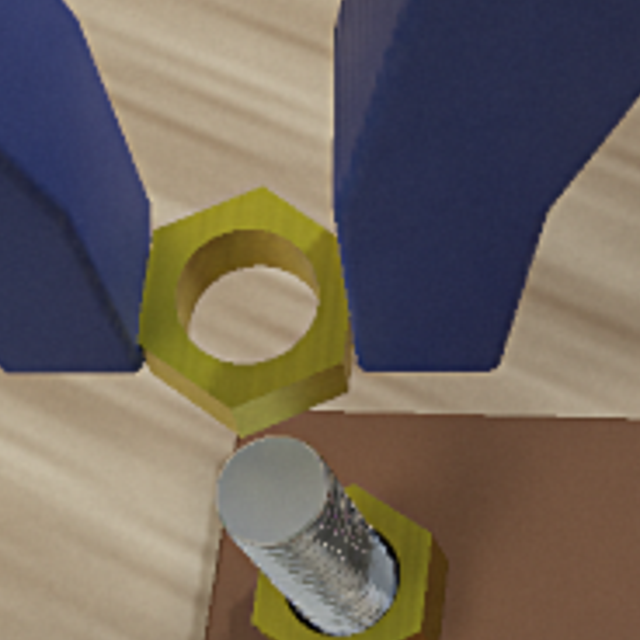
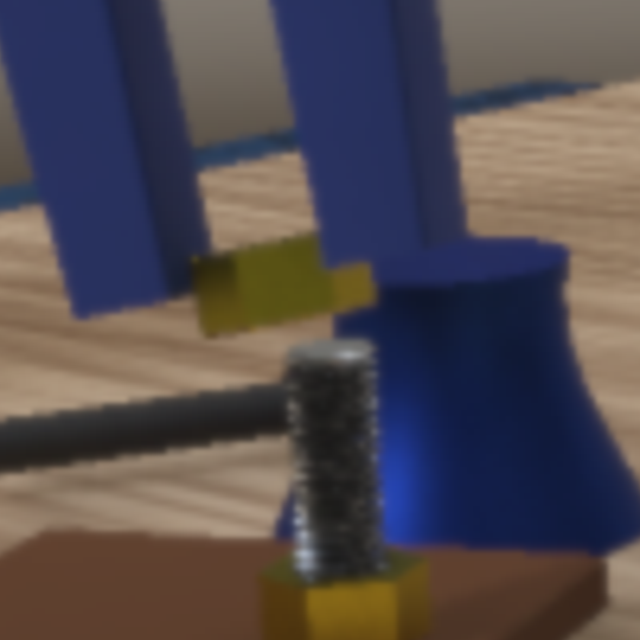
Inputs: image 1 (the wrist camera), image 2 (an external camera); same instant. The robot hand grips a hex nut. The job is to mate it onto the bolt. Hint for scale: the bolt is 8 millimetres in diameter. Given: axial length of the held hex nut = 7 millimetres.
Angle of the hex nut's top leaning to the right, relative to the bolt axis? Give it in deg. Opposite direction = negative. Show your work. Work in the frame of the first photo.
Lower end at x=257, y=330
10 mm back along its center line: x=241, y=277
If it were straight, that would be at x=211, y=262
The difference has a component of 30.4 px to the right
At about 15.96 px/mm, that's 30.4 / 15.96 = 1.9 mm
Its top leans asin(1.9 / 10) = 11° that way, so its lower end points to the left
So: 11
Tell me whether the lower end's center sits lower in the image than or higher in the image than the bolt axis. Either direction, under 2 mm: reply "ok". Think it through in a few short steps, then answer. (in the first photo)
Lower end at x=257, y=330, bolt at x=270, y=489
Gap along the axis ≈ 4.4 mm
Pushed straight on, it lands at x=276, y=357
Its miss has a component of 132.1 px toward the top of the picture
Scale that way ≈ 14.01 px/mm
Offset = 132.1 / 14.01 = 9.4 mm
So: Higher
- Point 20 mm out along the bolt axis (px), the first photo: x=172, y=367
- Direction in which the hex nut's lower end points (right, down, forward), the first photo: [-0.02, 0.31, 0.95]
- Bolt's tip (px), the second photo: x=329, y=348
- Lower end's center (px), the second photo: x=289, y=321
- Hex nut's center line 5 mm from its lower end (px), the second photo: x=277, y=262
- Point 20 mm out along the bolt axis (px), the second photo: x=314, y=116
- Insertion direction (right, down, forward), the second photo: [0.05, 0.99, 0.14]
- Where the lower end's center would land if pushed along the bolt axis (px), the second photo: x=293, y=373
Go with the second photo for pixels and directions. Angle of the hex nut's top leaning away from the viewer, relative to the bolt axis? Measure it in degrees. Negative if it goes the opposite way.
10
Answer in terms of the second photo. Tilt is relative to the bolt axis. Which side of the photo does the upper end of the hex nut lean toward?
The left.
